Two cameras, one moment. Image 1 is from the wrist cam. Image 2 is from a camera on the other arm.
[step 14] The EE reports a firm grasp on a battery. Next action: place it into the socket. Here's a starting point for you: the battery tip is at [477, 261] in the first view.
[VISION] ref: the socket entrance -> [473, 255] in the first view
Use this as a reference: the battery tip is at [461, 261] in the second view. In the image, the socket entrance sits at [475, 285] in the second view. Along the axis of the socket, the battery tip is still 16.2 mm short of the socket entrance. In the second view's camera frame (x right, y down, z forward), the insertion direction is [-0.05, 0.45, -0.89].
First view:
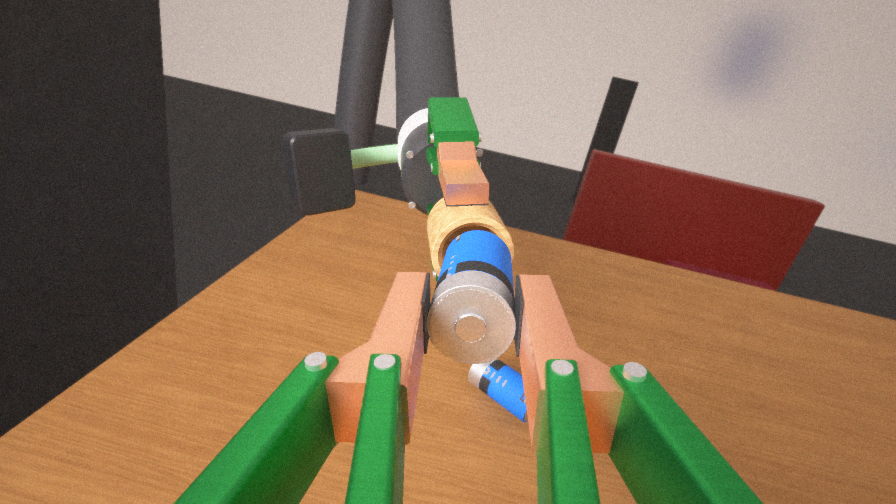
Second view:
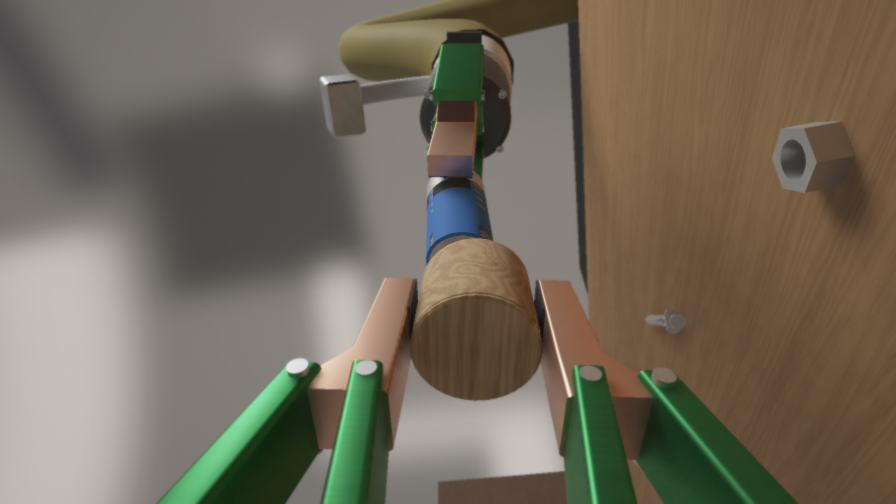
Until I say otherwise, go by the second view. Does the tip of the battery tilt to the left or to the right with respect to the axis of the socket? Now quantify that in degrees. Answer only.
Right, 5°
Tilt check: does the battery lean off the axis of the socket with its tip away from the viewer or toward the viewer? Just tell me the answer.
Away
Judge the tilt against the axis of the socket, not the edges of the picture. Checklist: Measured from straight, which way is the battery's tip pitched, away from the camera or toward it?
The tip is pitched 12° away from the camera.
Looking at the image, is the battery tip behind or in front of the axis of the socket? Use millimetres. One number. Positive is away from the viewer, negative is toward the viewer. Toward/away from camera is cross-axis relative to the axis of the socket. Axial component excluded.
-0.7
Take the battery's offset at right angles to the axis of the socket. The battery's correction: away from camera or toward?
Away from the camera.
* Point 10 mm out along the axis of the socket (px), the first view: [477, 266]
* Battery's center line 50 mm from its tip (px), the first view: [470, 326]
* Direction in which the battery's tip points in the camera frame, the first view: [0.10, -0.36, 0.93]
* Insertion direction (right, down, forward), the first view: [-0.10, -0.43, 0.90]
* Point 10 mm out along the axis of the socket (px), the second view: [475, 271]
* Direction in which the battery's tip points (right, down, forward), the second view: [0.03, 0.62, -0.78]
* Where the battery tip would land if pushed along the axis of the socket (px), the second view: [459, 283]
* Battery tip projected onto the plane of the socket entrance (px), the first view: [471, 244]
